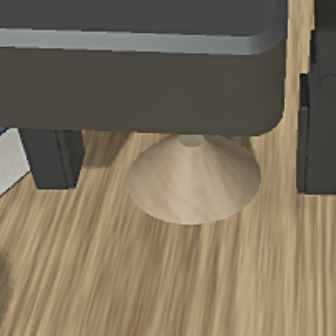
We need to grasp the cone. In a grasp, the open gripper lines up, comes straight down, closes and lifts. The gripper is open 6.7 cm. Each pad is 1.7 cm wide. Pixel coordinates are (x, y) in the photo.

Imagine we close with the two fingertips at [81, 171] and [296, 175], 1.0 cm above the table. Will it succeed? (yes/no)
no
